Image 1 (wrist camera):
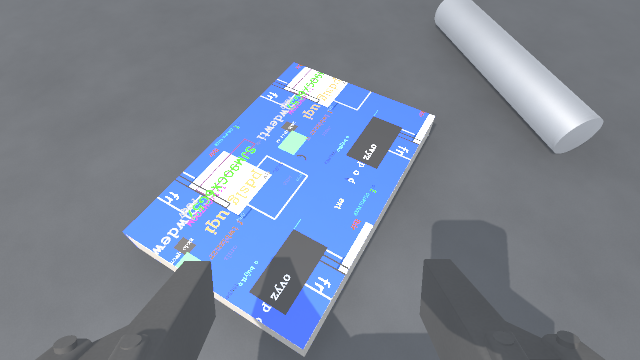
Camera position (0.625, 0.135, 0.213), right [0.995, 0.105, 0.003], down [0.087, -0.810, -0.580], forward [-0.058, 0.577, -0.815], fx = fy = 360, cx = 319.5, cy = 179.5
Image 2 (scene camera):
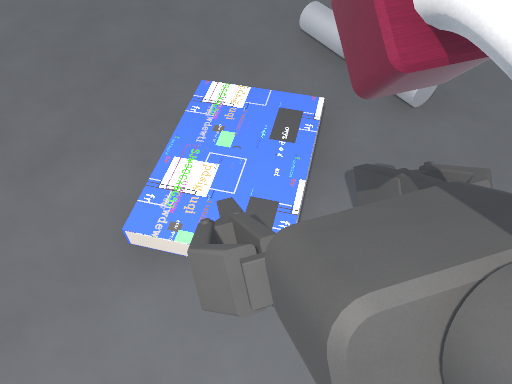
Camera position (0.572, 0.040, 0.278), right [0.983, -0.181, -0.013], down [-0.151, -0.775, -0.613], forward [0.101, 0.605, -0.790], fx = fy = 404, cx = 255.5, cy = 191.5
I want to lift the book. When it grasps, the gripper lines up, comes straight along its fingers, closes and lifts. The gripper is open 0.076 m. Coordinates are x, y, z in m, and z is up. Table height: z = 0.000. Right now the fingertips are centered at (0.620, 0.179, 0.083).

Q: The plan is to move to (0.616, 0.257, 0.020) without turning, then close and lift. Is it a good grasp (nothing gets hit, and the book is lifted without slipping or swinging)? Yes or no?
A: No

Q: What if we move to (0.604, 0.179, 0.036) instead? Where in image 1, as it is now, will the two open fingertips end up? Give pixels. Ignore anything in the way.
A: (203, 319) and (363, 317)

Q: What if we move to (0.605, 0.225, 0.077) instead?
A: (212, 191) and (379, 190)

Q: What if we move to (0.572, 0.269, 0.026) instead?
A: (200, 173) and (318, 172)
